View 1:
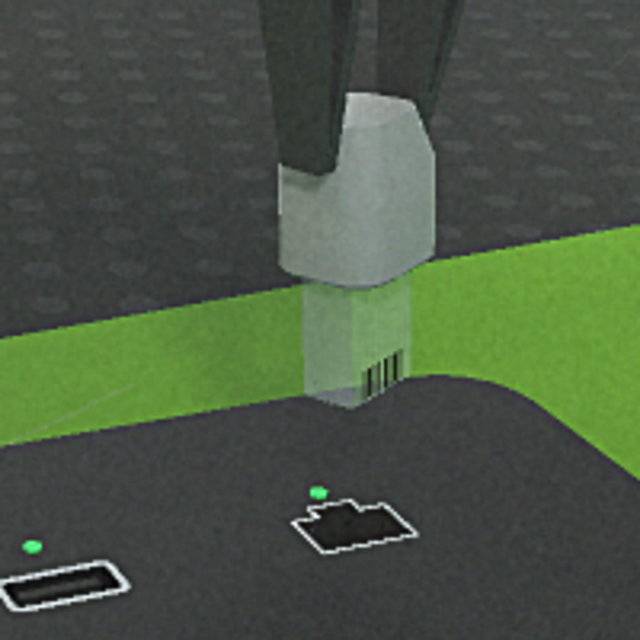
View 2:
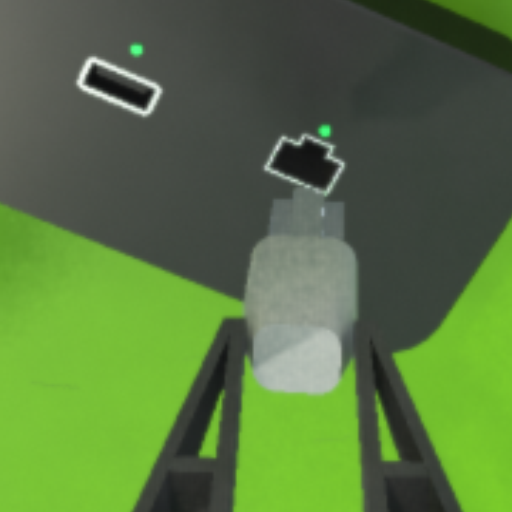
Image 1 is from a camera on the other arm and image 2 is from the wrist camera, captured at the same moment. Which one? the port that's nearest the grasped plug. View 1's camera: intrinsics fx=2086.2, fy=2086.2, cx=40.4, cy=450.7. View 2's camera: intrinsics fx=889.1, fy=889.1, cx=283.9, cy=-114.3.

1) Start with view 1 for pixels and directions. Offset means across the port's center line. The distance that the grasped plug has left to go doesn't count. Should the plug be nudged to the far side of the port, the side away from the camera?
No

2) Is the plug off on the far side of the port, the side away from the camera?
Yes

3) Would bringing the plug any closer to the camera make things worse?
No

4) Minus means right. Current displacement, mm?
1.5 mm

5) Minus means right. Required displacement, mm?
-1.5 mm

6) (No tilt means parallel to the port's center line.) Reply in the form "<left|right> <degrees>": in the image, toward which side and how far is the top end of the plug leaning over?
left 6

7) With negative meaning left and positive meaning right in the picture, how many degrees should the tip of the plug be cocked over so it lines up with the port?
-6°

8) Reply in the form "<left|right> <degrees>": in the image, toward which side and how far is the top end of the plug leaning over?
left 6

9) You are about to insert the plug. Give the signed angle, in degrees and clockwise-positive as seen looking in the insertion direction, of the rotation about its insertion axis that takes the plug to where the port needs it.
+25°

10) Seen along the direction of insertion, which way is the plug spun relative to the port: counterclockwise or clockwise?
It's spun counterclockwise.
